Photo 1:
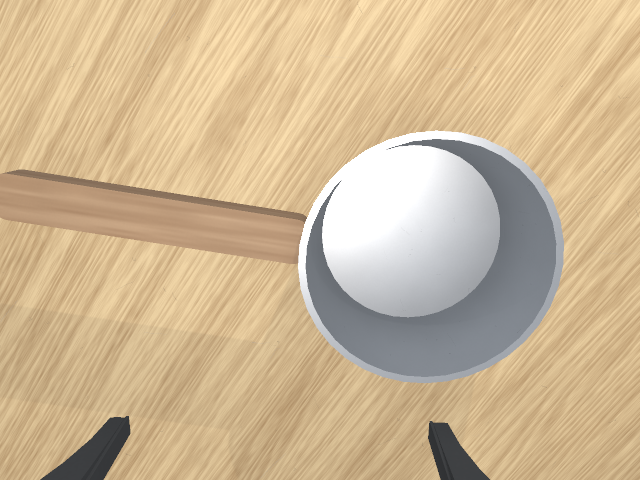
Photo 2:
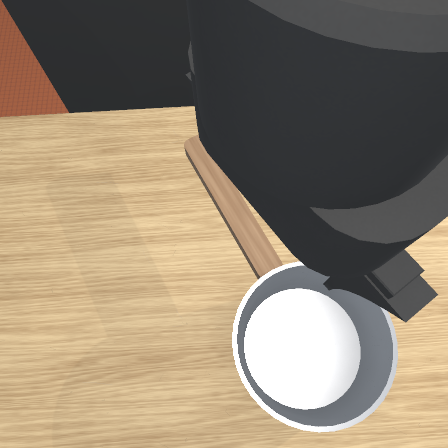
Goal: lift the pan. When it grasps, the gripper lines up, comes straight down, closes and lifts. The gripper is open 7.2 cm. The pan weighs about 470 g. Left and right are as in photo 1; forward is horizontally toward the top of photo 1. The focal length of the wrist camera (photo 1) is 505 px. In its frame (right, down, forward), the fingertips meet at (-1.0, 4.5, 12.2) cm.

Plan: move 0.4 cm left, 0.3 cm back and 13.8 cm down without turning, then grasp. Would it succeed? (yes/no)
yes

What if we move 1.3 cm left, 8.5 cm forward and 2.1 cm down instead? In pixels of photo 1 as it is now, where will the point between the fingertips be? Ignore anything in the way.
(224, 61)

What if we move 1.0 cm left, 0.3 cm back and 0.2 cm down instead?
(240, 432)

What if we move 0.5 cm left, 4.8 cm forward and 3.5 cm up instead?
(220, 292)
